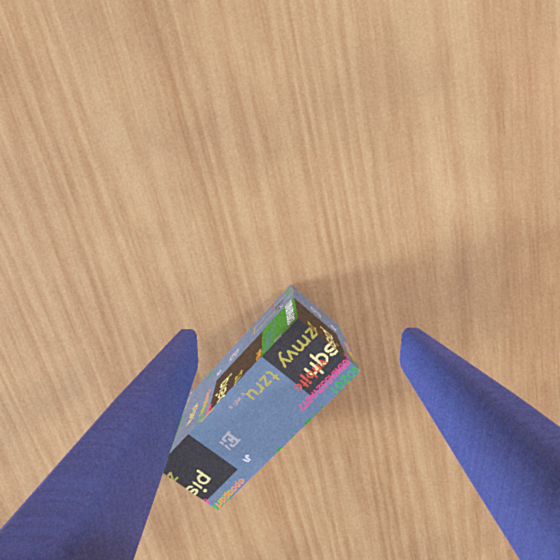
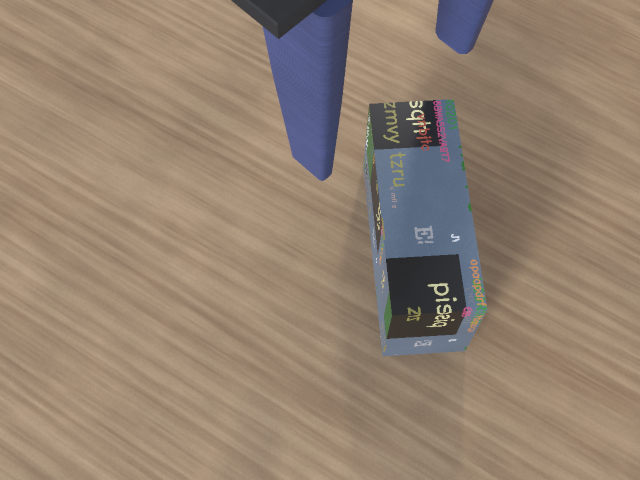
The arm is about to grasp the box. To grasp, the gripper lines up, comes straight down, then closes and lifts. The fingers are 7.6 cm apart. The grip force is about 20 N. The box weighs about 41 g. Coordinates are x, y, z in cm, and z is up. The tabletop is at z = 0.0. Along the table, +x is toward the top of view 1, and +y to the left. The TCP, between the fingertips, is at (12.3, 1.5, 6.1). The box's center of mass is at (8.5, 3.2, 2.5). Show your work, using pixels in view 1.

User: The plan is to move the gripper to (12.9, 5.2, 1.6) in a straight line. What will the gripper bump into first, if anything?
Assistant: Path of the gripper's tip: (299, 348) to (214, 297)
Height above the table: 6.1 cm to 1.6 cm
After 3.7 cm, a finger hits the box at (335, 350).
Answer: The box
